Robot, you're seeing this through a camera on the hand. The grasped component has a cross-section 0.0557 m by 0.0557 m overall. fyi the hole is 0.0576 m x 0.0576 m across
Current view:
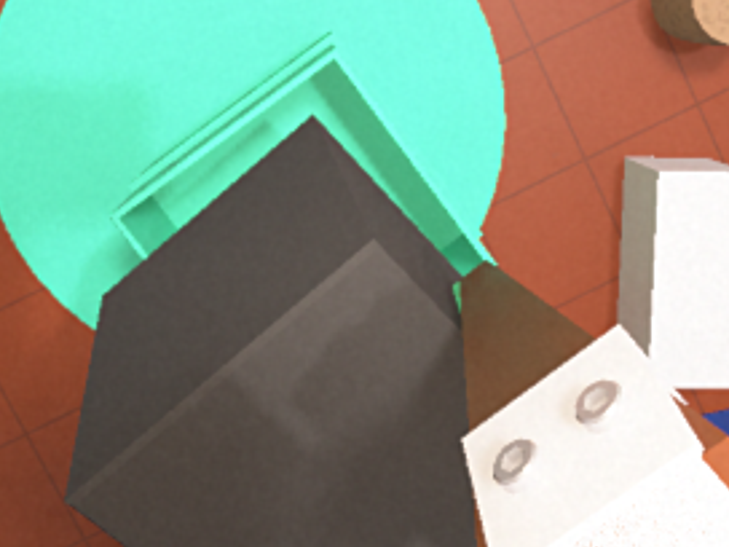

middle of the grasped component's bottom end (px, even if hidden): (297, 291)
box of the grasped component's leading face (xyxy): [109, 118, 470, 446]
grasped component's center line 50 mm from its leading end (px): (338, 453)
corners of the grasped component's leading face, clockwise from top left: (109, 293), (311, 118), (470, 290), (284, 446)
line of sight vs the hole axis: 15°
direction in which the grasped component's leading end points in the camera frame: [-0.17, -0.28, 0.94]
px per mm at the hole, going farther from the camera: 4.5
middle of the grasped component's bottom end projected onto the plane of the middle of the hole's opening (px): (297, 281)
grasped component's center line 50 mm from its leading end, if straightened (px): (293, 396)
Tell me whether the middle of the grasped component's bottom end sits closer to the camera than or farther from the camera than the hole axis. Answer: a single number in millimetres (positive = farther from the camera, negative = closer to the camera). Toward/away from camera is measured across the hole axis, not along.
8.3
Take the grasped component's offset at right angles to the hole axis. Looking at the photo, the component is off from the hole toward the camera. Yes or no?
No
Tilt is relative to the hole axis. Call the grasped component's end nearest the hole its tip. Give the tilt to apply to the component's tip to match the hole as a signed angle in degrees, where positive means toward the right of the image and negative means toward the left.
+8°
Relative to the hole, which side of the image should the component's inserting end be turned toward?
Right
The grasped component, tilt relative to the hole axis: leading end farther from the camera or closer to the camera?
closer
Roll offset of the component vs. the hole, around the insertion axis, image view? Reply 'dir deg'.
ccw 5
